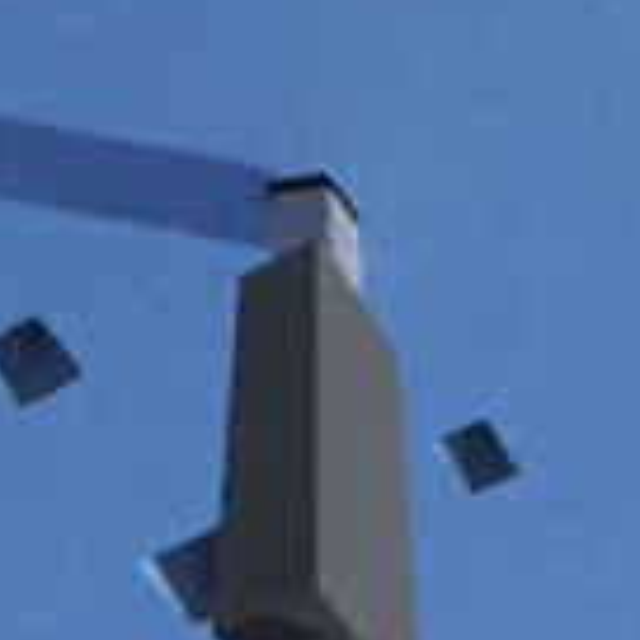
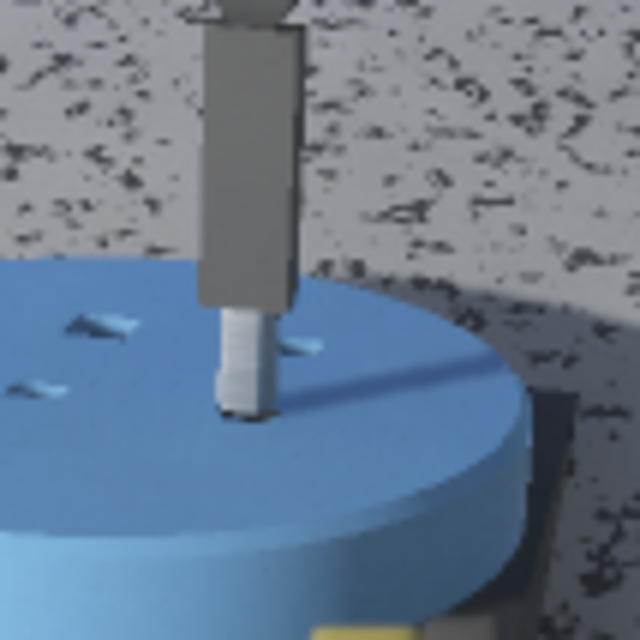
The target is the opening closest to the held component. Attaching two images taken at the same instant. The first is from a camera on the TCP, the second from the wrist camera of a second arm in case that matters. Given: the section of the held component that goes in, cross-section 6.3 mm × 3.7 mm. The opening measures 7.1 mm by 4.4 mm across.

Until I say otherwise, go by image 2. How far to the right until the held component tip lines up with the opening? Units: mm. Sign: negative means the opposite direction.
0
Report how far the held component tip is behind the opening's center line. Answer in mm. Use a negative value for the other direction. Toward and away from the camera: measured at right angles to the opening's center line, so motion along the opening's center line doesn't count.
0
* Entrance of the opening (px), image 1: (316, 213)
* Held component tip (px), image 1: (320, 220)
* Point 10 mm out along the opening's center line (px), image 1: (316, 292)
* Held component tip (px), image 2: (244, 407)
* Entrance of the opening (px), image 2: (246, 414)
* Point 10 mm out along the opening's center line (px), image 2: (249, 326)
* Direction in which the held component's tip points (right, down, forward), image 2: [-0.09, 0.94, 0.32]
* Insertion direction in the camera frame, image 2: [-0.09, 0.94, 0.32]
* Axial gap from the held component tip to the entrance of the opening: 1 mm
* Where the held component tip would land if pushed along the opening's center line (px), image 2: (244, 414)
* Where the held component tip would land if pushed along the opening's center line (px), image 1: (320, 214)
